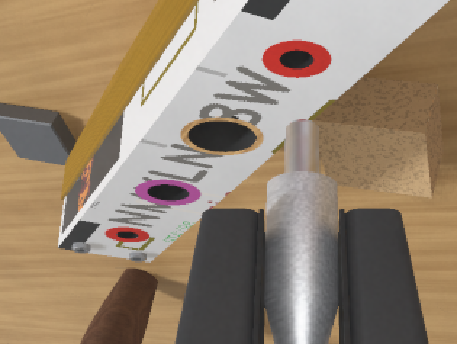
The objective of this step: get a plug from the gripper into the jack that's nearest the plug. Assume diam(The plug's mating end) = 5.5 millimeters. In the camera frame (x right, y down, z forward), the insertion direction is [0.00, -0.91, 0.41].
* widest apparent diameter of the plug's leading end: 23 px
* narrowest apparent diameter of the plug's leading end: 11 px
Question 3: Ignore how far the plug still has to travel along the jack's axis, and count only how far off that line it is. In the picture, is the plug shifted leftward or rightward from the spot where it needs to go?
It's shifted rightward.
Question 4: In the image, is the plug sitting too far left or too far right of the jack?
Right
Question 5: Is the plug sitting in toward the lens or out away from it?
in
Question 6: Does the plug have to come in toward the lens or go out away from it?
out
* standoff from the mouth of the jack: 14 mm
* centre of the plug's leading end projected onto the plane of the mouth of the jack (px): [302, 50]
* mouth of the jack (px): [296, 59]
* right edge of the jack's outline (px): [314, 59]
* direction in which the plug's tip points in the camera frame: [0.00, -0.91, 0.42]
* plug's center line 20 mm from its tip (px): [301, 240]
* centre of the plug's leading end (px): [302, 124]
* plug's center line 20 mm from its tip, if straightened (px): [302, 240]
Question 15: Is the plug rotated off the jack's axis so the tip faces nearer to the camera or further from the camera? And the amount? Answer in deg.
0 deg
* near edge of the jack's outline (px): [296, 50]
